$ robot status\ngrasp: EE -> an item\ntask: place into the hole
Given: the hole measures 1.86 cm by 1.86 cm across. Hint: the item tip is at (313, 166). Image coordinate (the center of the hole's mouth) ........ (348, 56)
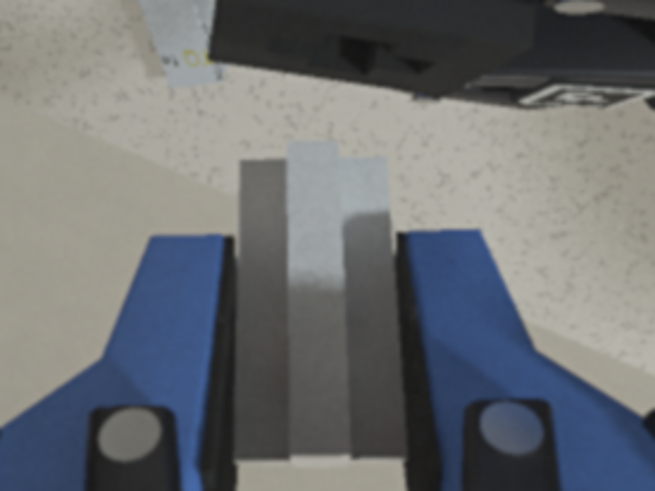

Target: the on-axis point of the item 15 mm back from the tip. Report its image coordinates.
(316, 306)

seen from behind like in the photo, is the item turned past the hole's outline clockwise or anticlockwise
anticlockwise

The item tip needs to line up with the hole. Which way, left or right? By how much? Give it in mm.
2.5 mm right

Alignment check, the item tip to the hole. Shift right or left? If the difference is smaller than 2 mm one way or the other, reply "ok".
right

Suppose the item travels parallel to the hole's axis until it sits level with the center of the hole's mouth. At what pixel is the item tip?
(326, 58)

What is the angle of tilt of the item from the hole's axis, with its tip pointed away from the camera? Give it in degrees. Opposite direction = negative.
13

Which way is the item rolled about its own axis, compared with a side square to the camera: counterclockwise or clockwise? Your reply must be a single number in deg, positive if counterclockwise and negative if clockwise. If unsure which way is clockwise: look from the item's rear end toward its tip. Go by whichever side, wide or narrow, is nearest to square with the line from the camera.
0

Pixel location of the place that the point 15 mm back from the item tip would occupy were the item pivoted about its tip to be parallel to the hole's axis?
(295, 307)

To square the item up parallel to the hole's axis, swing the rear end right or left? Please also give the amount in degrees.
8 degrees left

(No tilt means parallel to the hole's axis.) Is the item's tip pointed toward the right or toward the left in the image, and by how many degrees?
Toward the left, 8°

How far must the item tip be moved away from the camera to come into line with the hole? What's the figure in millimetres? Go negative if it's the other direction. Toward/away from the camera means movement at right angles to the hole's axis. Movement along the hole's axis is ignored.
-2.6

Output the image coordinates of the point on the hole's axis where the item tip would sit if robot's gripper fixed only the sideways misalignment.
(335, 166)

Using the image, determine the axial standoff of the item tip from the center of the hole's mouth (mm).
12.4

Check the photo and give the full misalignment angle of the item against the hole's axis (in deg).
15
